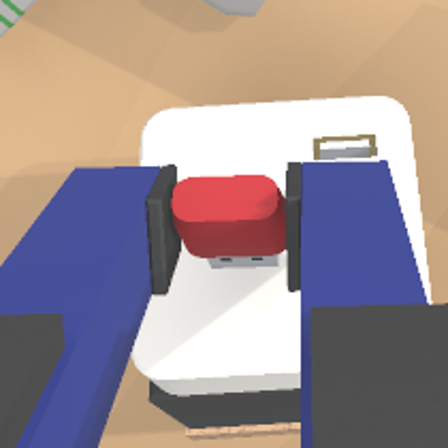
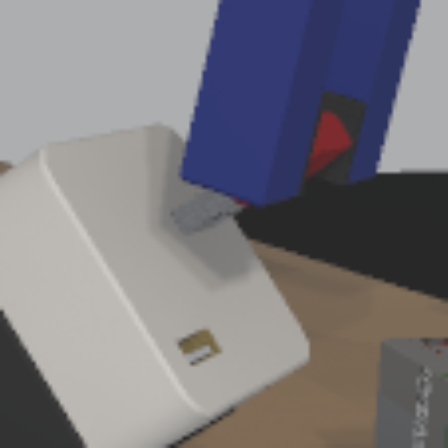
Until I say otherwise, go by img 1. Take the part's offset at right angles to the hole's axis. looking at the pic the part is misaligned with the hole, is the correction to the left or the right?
to the right
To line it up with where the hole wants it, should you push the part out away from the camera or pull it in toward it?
Push out
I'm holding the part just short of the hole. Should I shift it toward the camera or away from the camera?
I should shift it away from the camera.
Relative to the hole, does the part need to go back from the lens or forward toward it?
Back from the lens, 19 mm.
